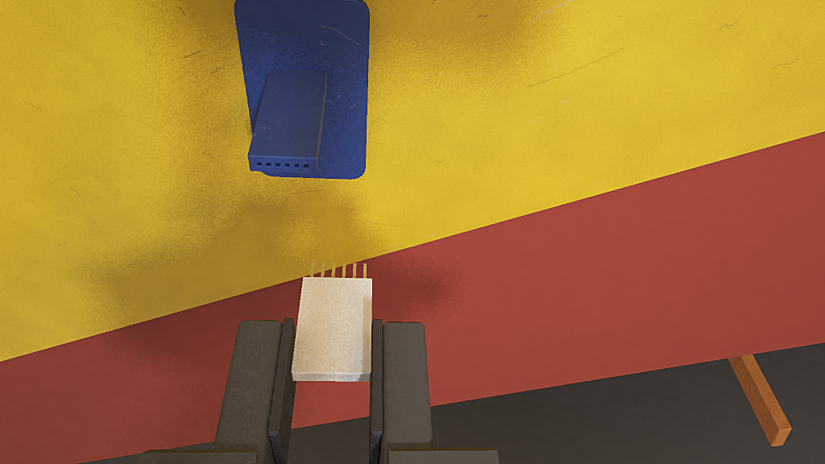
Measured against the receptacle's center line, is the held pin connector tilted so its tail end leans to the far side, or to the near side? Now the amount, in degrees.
0°
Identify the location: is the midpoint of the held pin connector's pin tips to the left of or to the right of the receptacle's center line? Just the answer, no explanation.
Right
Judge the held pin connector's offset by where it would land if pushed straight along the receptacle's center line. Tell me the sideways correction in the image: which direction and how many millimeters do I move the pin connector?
Left, 17.6 mm
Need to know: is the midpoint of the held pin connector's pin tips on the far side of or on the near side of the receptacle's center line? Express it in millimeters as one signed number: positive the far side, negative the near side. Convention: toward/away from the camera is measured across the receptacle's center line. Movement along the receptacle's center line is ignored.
+2.6
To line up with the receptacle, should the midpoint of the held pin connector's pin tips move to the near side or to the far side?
Near side
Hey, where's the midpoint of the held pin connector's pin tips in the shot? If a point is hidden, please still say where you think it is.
x=339, y=263
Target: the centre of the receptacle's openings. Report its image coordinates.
x=282, y=165
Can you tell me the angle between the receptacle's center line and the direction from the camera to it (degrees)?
40°
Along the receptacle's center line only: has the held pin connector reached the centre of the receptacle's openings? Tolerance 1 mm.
No
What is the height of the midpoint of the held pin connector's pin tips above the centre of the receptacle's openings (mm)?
31.1 mm
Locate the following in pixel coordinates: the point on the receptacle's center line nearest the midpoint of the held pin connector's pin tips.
x=266, y=248
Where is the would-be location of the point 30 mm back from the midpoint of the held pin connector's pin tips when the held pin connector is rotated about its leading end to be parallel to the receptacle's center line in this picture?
x=332, y=372
